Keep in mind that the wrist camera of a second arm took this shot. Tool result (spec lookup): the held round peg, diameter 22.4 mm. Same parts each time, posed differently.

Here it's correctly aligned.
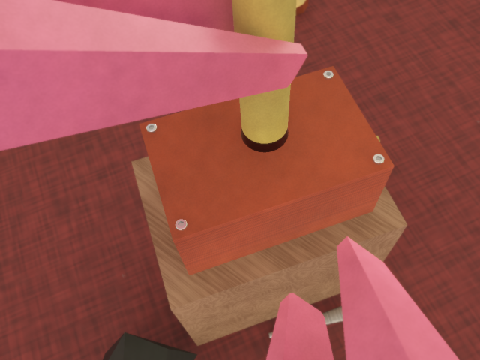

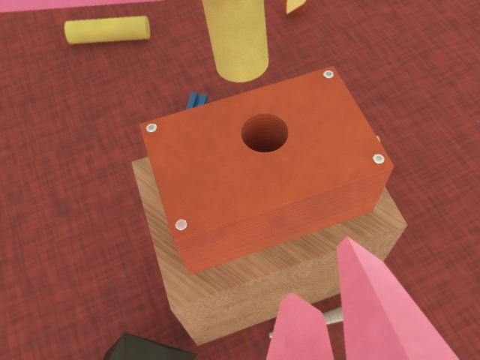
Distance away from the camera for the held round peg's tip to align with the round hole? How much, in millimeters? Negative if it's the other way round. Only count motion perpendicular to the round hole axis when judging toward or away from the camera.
-7.4
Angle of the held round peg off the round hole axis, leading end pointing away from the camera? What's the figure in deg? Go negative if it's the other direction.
-4
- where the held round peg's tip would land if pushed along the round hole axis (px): (245, 121)

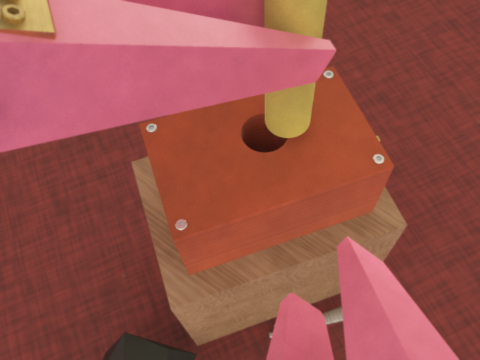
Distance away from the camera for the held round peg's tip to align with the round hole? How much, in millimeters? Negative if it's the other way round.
-6.4
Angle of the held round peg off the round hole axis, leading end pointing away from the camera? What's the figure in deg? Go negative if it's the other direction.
0
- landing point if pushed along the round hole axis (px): (287, 122)

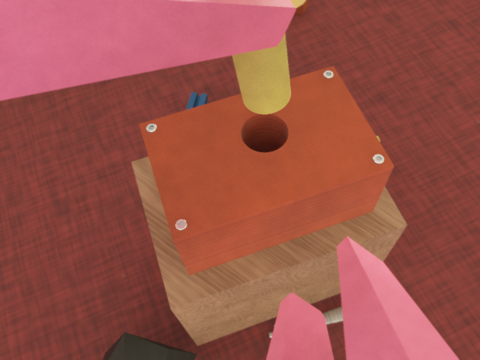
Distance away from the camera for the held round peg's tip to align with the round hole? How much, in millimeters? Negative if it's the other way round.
-5.9
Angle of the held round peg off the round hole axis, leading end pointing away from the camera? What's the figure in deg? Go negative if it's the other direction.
0
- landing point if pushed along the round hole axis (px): (266, 122)

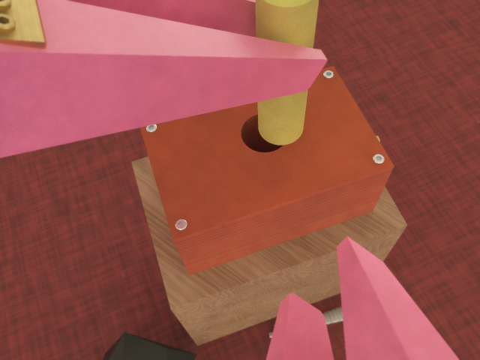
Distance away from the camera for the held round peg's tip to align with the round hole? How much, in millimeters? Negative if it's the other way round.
-3.7
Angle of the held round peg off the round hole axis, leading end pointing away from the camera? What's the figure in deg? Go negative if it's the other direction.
0
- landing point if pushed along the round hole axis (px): (280, 126)

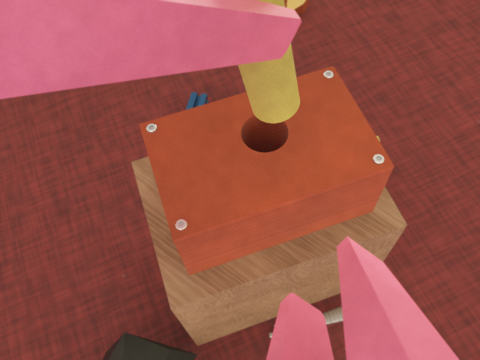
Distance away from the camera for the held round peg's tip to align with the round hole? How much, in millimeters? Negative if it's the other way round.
-2.6
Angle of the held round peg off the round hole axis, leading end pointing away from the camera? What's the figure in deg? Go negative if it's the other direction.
2
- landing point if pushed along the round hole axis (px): (274, 128)

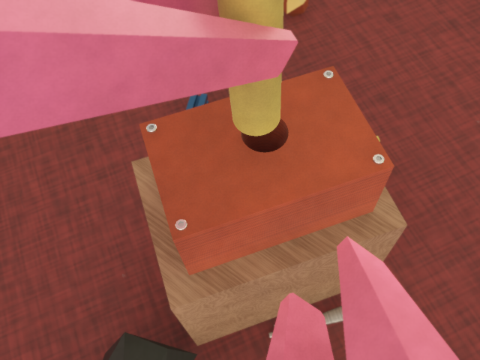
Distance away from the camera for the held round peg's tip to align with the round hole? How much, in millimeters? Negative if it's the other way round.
1.2
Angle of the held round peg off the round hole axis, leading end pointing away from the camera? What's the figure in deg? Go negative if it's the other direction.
2
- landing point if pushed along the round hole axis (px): (256, 134)

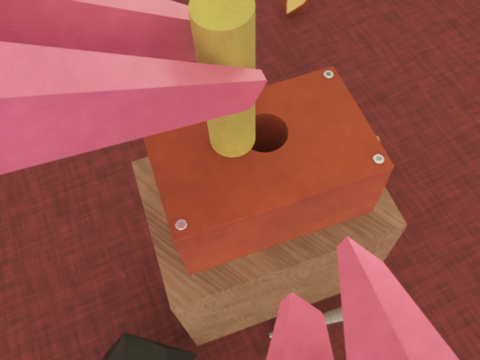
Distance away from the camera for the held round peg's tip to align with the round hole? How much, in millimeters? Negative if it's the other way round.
2.4
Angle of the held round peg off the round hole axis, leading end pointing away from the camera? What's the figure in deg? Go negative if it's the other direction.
3
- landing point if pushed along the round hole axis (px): (232, 138)
